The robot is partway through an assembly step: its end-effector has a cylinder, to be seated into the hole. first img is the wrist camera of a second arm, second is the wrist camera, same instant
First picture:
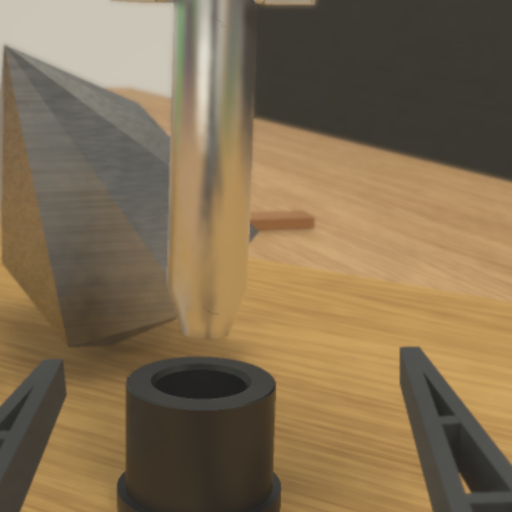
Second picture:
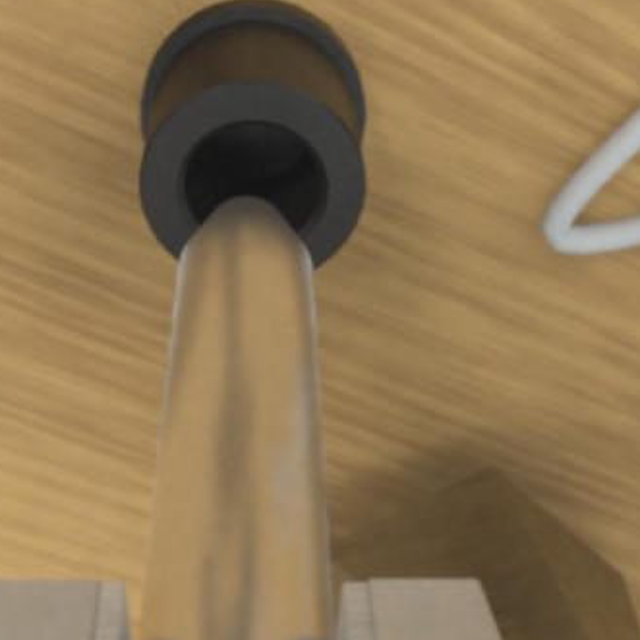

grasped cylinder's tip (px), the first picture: (205, 332)
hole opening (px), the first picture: (201, 380)
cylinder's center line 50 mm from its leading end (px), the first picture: (212, 104)
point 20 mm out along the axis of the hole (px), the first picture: (202, 294)
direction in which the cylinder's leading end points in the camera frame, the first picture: [-0.04, 0.98, 0.18]
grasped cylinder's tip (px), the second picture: (246, 230)
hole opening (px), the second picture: (252, 191)
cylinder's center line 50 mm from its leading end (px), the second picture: (239, 491)
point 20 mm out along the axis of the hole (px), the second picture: (251, 262)
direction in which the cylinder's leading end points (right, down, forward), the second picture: [0.02, -0.66, 0.75]
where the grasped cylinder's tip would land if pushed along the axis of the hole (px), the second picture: (247, 192)
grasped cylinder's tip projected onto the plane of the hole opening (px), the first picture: (204, 380)
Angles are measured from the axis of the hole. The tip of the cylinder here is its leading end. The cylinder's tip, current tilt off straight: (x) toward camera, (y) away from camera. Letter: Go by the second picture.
x
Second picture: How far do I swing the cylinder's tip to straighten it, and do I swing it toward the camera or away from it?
3°, away from the camera
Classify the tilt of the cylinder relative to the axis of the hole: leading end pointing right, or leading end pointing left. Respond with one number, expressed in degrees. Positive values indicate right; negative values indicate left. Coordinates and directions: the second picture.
0
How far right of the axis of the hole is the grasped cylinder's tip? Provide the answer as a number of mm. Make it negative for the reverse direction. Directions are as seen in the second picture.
-0.8
